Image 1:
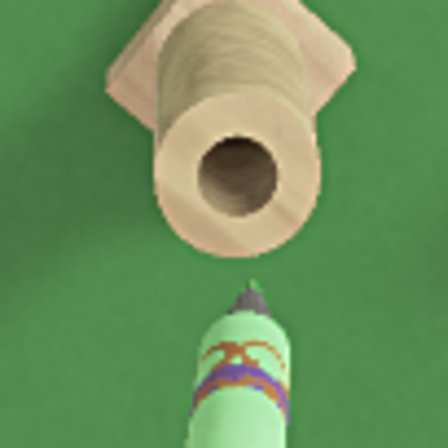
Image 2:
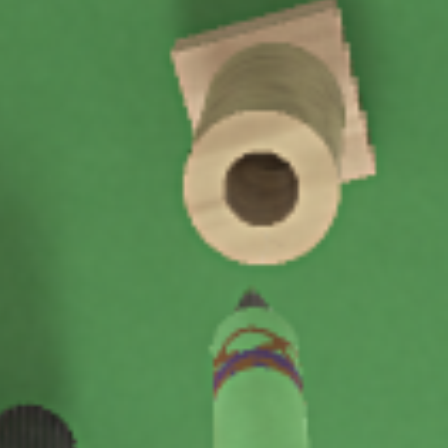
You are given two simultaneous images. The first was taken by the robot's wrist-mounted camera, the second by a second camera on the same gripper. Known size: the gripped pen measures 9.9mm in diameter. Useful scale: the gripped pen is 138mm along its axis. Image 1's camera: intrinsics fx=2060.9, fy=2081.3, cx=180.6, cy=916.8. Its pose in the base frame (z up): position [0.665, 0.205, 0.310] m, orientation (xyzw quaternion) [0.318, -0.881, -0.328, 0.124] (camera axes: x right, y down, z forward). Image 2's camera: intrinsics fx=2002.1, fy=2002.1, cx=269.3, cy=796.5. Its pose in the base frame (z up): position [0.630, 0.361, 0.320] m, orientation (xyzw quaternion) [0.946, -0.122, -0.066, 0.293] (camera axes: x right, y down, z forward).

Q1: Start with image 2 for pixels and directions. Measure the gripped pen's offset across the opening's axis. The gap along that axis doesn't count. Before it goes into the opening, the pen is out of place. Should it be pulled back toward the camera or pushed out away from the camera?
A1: Pulled back

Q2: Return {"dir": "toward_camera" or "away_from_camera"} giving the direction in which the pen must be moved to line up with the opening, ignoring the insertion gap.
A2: {"dir": "toward_camera"}

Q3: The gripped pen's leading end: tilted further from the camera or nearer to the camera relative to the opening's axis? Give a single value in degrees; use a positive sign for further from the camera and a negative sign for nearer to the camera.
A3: 3

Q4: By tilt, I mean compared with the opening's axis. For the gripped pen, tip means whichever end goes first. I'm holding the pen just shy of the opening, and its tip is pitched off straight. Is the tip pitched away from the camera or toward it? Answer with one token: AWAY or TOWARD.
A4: AWAY

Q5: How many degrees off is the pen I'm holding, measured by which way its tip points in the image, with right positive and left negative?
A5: -4°
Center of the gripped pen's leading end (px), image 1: (252, 284)
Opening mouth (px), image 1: (237, 177)
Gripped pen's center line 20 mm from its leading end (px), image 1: (245, 353)
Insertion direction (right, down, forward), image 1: [-0.01, -0.66, 0.75]
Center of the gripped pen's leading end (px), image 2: (250, 290)
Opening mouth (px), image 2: (261, 189)
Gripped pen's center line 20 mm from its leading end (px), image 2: (254, 346)
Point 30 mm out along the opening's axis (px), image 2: (247, 265)
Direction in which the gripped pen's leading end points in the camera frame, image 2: [-0.03, -0.54, 0.84]
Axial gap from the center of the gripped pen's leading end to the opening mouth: 35.4 mm
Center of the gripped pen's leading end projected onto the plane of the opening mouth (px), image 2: (266, 198)
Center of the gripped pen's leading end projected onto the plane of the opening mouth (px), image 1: (242, 167)

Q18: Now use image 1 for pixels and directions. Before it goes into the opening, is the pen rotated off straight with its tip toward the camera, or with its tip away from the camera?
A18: It's rotated with its tip away from the camera.

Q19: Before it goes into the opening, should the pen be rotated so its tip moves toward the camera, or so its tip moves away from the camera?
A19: It should be rotated so its tip moves toward the camera.

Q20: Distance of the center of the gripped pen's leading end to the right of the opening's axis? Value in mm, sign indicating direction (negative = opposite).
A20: 0.8

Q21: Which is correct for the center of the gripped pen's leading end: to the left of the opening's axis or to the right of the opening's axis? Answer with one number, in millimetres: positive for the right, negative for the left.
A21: 0.8
